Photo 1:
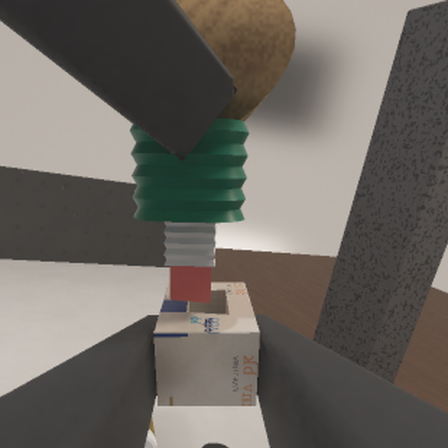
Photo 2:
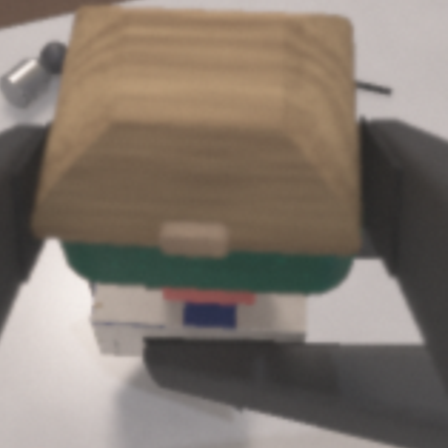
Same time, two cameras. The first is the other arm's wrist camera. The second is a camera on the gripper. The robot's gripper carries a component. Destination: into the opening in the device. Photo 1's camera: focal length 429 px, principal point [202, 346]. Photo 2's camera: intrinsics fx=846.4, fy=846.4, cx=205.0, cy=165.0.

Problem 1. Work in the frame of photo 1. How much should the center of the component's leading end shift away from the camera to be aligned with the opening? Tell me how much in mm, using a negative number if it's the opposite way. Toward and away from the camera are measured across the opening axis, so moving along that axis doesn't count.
+3

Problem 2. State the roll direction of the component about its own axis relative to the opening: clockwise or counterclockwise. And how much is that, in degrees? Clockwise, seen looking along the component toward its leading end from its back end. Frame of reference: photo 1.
Clockwise, 1°

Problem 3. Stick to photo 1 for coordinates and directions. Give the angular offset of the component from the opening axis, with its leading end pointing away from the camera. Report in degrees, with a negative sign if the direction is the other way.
-1

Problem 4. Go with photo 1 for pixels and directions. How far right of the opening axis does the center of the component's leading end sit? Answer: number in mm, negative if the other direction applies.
-4

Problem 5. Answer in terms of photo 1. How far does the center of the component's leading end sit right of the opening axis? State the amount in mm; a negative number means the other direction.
-4

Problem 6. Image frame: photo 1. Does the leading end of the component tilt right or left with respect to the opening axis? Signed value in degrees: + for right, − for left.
-1
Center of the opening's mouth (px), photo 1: [207, 301]
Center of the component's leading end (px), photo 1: [191, 291]
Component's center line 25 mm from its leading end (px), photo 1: [192, 167]
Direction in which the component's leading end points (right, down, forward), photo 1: [-0.02, 0.92, 0.39]
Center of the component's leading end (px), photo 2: [210, 279]
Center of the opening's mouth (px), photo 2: [192, 267]
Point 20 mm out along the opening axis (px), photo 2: [189, 209]
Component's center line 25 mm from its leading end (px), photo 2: [207, 199]
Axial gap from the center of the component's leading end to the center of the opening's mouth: 3 mm
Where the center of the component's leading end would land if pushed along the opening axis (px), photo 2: [210, 288]
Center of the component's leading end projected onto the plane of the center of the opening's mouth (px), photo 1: [191, 305]
